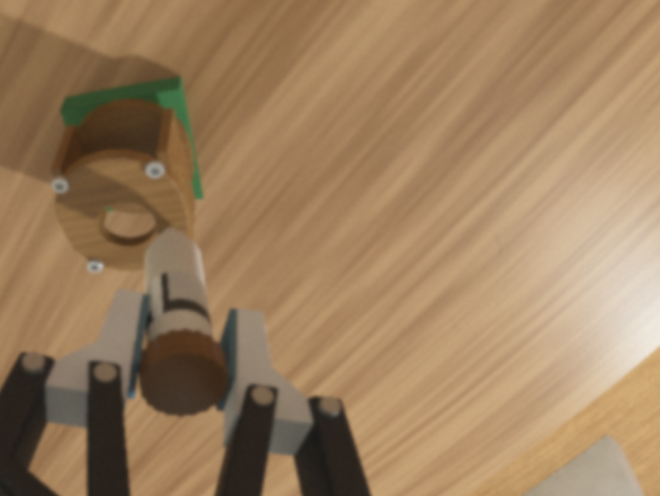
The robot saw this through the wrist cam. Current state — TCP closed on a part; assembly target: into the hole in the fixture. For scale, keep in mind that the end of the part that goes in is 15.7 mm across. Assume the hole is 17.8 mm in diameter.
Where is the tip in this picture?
x=170, y=232
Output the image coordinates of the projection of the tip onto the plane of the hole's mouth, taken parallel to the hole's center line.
x=170, y=231
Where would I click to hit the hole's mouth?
x=126, y=224
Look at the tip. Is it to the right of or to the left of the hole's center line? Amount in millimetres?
Right, 13 mm
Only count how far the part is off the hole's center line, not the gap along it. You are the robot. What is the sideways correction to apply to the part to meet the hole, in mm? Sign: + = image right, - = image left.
-13 mm
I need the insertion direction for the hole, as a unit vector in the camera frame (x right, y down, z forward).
[-0.02, -0.80, 0.60]
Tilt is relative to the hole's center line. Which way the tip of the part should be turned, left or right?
It should be turned to the right.
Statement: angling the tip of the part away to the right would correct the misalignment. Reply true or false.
true
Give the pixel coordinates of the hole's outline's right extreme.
x=155, y=228
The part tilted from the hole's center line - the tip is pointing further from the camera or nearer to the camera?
Further
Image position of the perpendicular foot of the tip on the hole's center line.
x=125, y=226
